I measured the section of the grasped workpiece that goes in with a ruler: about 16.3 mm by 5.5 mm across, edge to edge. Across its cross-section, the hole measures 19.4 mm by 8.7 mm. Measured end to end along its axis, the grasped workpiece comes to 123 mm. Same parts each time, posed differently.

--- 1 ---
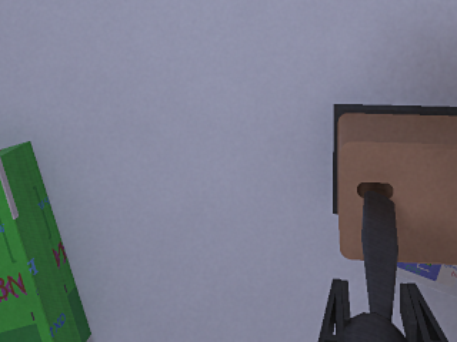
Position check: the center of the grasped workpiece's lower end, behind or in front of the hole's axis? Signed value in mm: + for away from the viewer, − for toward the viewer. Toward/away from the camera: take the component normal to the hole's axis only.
2

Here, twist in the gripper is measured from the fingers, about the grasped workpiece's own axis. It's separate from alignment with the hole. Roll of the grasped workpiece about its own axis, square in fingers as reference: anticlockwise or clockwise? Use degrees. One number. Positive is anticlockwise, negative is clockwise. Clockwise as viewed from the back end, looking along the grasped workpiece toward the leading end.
-19

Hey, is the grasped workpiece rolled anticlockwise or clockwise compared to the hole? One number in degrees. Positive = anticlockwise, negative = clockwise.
-19

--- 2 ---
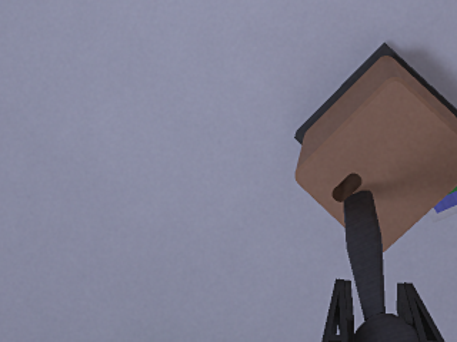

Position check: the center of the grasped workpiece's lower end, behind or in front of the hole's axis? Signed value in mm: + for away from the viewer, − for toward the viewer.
2

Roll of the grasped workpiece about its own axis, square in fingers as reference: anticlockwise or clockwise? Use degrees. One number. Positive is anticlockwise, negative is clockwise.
27

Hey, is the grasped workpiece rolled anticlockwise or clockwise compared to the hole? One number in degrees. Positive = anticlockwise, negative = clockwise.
-21
